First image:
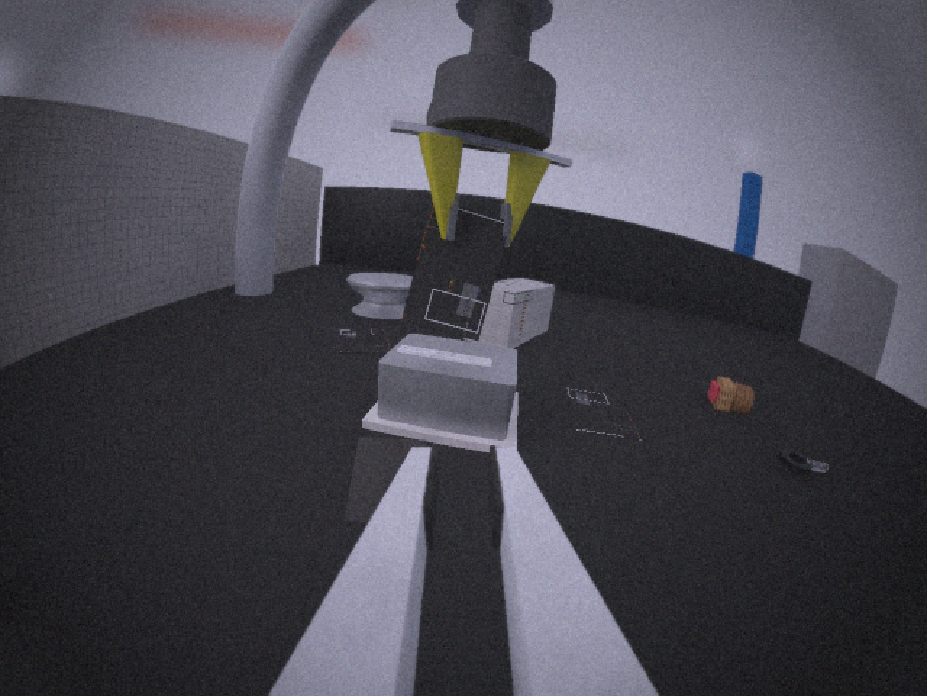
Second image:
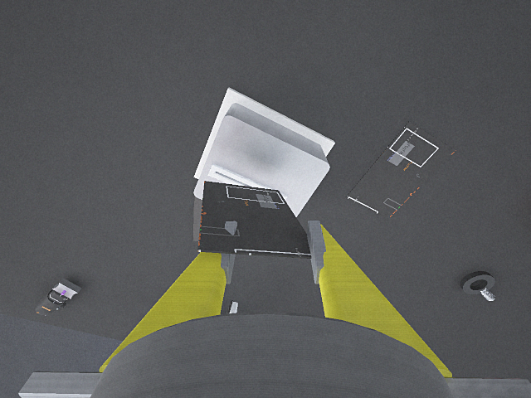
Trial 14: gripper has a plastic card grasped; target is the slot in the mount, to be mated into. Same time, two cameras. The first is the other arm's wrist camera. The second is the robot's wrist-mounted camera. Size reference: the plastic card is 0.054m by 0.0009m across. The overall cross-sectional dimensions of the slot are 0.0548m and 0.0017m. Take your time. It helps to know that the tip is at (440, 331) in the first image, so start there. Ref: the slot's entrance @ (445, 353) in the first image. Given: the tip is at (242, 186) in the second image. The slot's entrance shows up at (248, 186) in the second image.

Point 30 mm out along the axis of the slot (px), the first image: (449, 309)
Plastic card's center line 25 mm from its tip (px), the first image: (449, 295)
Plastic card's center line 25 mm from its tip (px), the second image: (246, 199)
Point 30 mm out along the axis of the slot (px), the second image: (244, 208)
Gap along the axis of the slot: 13.0 mm
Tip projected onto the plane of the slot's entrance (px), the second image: (244, 177)
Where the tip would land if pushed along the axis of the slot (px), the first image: (438, 349)
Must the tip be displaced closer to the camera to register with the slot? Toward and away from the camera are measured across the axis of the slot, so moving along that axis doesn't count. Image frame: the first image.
Yes
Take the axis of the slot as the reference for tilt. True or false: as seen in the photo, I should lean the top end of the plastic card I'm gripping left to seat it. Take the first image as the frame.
True
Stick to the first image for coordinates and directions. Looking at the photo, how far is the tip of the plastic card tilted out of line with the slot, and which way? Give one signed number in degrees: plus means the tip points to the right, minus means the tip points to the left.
-9°
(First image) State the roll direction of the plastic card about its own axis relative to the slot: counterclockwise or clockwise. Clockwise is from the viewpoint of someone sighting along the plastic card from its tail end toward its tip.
Counterclockwise
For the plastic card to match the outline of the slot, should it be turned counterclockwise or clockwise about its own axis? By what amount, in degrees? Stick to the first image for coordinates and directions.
14 deg clockwise
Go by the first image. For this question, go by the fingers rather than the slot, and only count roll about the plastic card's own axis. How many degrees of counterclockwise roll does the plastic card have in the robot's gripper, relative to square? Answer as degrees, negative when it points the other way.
-13
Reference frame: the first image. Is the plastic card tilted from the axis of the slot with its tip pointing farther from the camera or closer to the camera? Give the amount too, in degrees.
12 deg closer
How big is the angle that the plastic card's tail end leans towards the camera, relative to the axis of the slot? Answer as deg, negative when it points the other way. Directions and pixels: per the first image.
-12
